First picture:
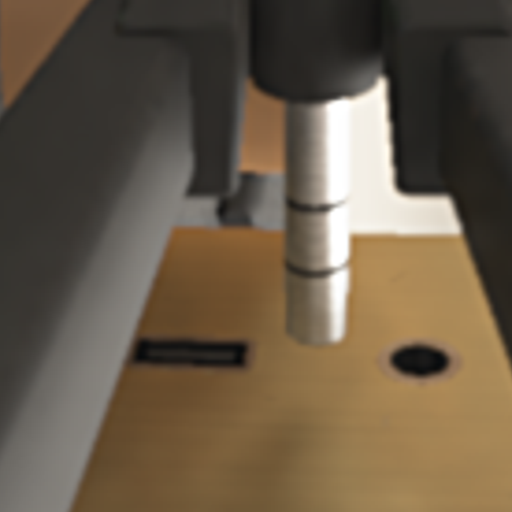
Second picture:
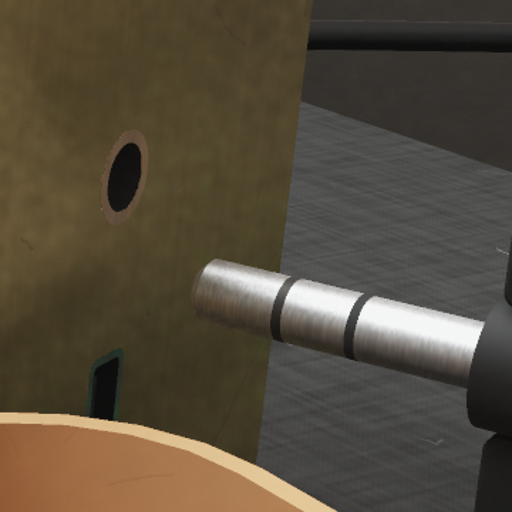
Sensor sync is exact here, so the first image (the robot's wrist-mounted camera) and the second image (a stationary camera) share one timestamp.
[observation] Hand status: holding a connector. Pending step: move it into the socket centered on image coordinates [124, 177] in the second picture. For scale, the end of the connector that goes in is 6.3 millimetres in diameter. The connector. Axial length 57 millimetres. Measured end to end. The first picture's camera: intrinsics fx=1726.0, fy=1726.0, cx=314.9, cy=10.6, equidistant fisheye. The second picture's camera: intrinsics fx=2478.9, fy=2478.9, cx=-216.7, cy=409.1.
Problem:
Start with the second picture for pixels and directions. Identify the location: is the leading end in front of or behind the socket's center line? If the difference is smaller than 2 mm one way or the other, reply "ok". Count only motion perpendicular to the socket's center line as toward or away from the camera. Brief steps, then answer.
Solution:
The second picture: leading end at (201, 288), socket at (124, 177)
The first picture: leading end at (315, 335), socket at (419, 360)
Let g be the gap along the axis, d the offset away from the second picture's camera, and s the offset downward in the second picture
s ≈ 8.8 mm
In the second picture it looks 9.8 mm out along the axis: 0.9 g + 0.44 d - 0.01 s = 9.8
In the first picture it looks 2.3 mm out along the axis: 0.83 g - 0.53 d + 0.17 s = 2.3
Solving: g = 6.6 mm, d = 8.9 mm
Final answer: behind

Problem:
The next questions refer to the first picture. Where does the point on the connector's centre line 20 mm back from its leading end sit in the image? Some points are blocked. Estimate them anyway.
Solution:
(315, 167)

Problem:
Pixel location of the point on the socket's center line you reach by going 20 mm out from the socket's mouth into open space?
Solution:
(425, 201)

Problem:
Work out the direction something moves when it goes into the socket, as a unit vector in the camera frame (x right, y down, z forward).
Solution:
[0.00, 0.92, 0.38]

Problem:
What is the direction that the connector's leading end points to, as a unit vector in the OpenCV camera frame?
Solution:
[0.00, 0.92, 0.38]

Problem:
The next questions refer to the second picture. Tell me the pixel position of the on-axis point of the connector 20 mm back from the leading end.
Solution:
(392, 335)

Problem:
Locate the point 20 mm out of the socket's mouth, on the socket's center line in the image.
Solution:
(315, 219)

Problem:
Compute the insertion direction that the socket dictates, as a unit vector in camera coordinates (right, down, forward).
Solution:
[-0.81, -0.25, 0.53]

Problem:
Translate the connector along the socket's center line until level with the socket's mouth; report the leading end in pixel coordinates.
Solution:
(141, 273)

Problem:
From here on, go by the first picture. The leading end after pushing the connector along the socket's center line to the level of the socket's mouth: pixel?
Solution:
(315, 387)

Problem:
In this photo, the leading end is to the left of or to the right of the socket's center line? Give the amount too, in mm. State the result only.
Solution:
11.3 mm left
